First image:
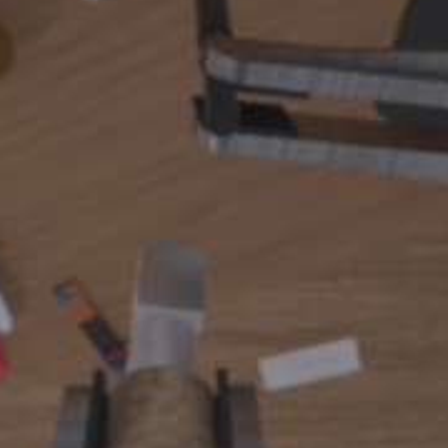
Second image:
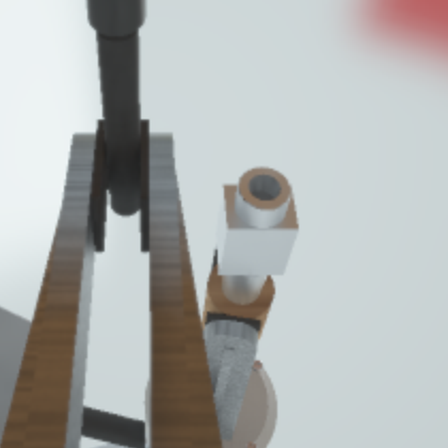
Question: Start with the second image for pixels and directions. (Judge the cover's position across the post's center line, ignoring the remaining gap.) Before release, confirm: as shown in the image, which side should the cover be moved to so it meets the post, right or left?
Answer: Left
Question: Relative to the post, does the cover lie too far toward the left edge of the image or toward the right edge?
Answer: It lies too far toward the right edge.
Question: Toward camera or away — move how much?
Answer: 11.2 mm toward the camera.
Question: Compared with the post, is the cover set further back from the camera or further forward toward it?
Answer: Further back
